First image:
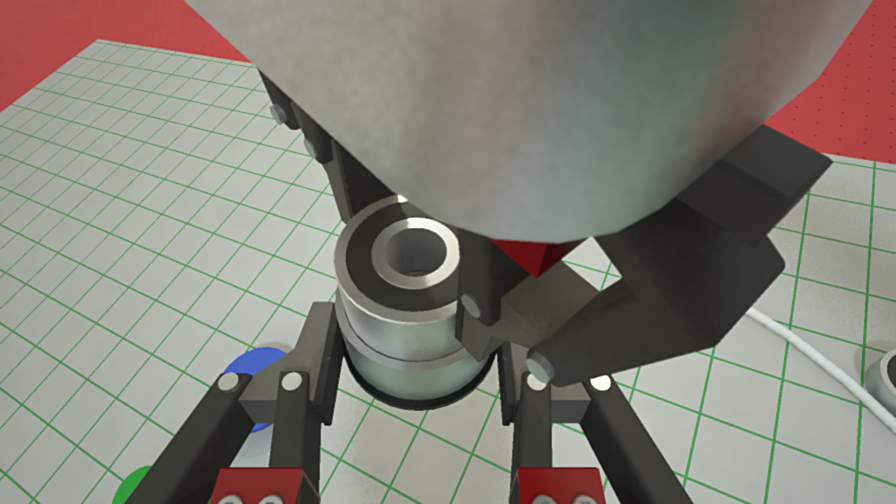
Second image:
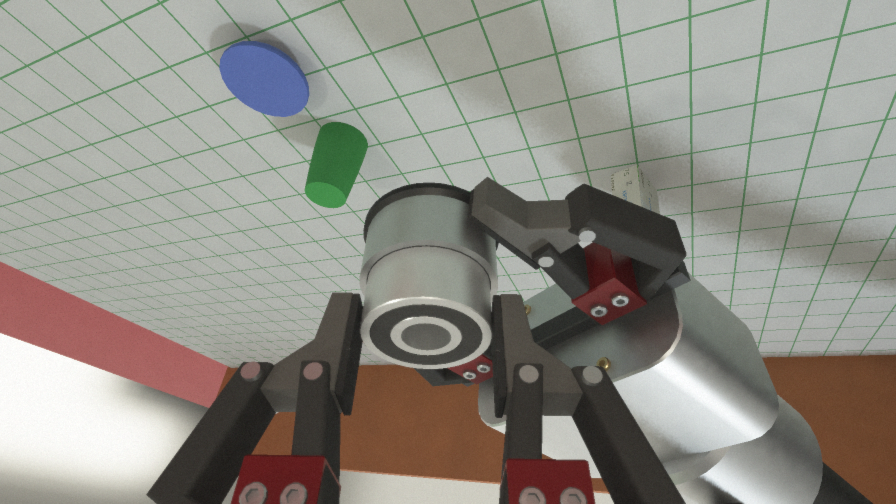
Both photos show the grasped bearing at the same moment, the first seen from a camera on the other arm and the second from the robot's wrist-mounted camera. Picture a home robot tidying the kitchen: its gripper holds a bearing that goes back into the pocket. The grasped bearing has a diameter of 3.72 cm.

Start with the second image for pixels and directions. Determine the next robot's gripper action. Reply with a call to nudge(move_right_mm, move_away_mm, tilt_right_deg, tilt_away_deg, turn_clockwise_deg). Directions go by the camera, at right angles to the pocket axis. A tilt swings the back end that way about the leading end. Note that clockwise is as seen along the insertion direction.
nudge(0.0, 0.0, 0, 0, 0)
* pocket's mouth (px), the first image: x=418, y=292
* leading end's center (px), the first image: x=418, y=292
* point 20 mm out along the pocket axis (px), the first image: x=415, y=244
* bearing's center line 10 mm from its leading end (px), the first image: x=417, y=270
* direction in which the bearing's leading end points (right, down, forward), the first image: [-0.02, 0.61, 0.79]
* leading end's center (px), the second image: x=428, y=287
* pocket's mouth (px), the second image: x=428, y=287
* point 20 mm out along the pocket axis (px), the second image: x=425, y=344
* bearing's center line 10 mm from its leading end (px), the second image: x=427, y=315
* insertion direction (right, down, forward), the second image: [0.02, -0.74, 0.67]
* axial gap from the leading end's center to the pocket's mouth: 0.2 mm
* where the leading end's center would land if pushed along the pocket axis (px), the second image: x=428, y=287
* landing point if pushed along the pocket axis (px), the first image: x=418, y=293
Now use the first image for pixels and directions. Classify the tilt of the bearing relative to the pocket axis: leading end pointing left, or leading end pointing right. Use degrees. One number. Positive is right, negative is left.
0
